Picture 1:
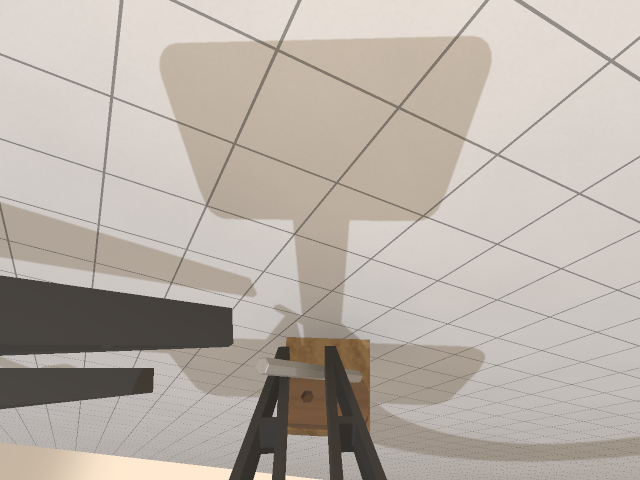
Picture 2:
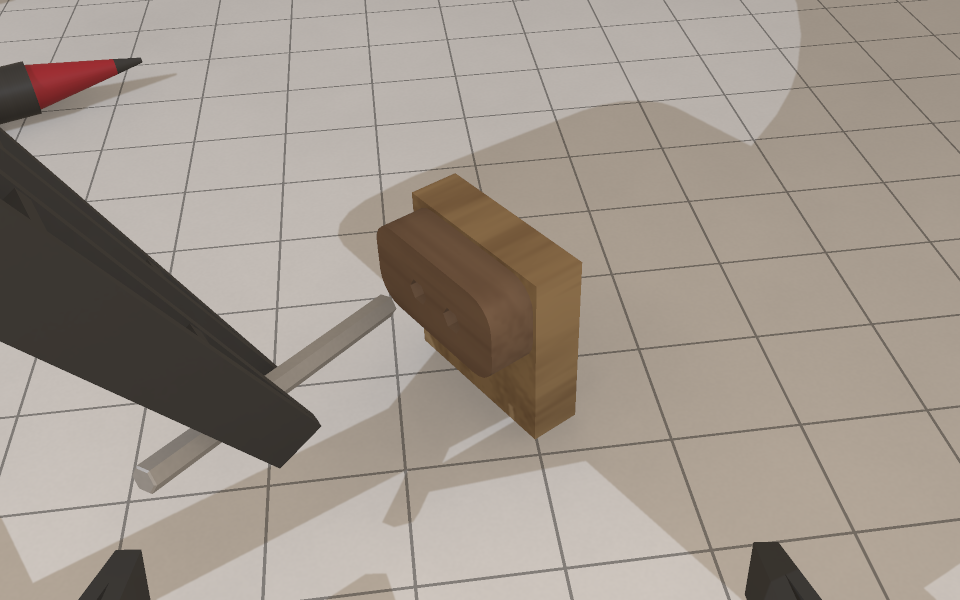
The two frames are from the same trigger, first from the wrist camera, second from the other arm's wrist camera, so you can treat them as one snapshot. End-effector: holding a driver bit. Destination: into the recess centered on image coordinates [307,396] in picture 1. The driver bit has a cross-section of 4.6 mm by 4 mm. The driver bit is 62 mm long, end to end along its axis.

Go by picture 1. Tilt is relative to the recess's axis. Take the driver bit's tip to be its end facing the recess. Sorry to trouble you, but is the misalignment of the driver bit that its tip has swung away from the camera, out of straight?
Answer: Yes
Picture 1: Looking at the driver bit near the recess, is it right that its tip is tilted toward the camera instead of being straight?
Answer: No
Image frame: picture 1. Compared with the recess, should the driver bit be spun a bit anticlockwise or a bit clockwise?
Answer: clockwise
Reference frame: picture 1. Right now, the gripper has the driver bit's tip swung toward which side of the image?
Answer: Right
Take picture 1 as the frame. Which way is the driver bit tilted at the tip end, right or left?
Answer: Right
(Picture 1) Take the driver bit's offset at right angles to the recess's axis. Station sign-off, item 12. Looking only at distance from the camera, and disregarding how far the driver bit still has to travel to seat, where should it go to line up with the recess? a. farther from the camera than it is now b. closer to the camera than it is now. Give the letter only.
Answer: b
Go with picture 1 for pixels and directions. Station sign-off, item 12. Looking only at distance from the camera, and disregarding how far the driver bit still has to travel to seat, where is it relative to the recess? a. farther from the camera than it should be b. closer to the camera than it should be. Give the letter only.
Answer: a
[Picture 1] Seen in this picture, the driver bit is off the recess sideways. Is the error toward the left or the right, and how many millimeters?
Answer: Toward the right, 19.8 mm
